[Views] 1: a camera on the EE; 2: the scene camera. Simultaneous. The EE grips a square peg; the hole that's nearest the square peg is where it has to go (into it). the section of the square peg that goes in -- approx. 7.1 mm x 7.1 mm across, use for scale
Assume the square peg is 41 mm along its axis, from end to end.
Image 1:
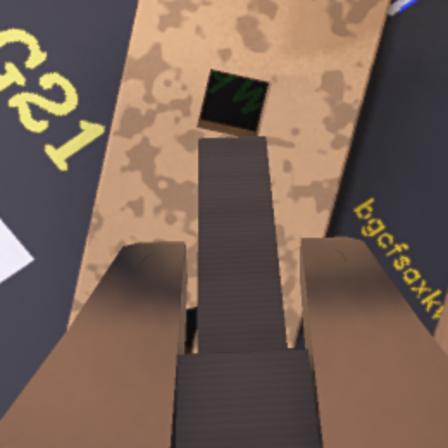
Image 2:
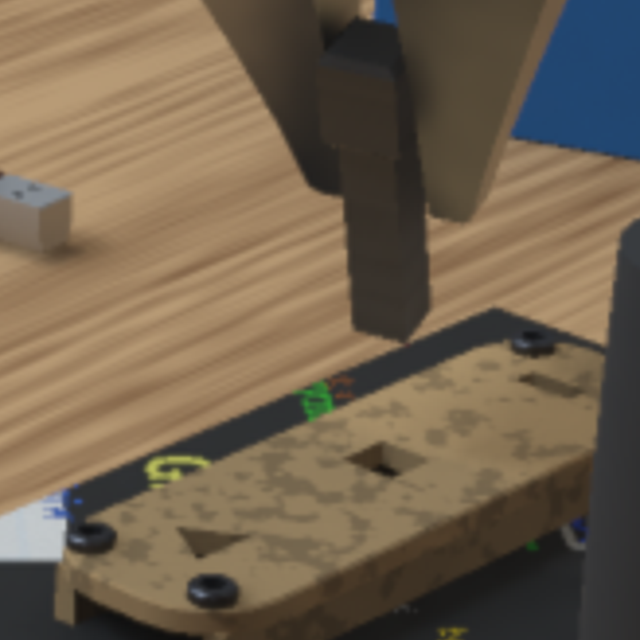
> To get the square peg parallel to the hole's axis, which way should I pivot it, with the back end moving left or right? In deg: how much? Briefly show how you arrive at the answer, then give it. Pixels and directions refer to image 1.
Tip at (232, 163)
30 mm back along its center line: (244, 410)
If it were straight, that would be at (231, 317)
The difference has a component of 13.9 px right
At about 13.25 px/mm, that's 13.9 / 13.25 = 1.0 mm
Its back end leans asin(1.0 / 30) = 2° that way, so its tip points left
=> 2 degrees left
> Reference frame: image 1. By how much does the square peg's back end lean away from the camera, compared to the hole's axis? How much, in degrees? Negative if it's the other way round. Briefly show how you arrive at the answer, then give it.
If it were straight, the square peg would be seen about 22° from end-on
It's seen about 39° from end-on
Its back end leans 39 - 22 = 17° away from the camera, so its tip points toward the camera
=> 17
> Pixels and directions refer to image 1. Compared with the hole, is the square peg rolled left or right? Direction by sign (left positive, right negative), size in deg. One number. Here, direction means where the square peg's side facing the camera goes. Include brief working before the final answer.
Across its tip, its midline runs from (199, 164) to (265, 161)
Matched to the hole, that would run from (200, 157) to (264, 168)
So it's rolled about 14° left
=> 14
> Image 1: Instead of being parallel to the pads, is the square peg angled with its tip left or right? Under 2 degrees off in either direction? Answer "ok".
ok
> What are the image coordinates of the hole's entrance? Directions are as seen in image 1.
(234, 105)
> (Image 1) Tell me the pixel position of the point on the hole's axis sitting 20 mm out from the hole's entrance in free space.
(233, 165)
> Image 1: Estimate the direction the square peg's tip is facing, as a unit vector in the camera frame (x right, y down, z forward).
[-0.06, -0.50, 0.87]
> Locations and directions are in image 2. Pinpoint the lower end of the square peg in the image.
(392, 321)
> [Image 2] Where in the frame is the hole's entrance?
(386, 459)
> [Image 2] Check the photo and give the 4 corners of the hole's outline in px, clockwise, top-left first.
(340, 459), (382, 440), (432, 460), (390, 479)
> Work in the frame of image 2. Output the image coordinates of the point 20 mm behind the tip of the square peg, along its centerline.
(383, 187)
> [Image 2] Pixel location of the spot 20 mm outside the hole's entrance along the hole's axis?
(395, 307)
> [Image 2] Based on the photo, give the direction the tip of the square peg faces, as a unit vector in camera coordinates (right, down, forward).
[0.12, 0.75, 0.65]
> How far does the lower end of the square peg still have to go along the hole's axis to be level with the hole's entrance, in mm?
18.4 mm
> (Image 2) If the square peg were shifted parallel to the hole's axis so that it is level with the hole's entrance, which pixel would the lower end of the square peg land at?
(384, 460)
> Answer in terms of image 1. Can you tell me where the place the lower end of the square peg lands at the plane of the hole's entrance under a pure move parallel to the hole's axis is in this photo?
(233, 107)
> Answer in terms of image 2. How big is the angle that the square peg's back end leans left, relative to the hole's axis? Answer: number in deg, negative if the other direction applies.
5
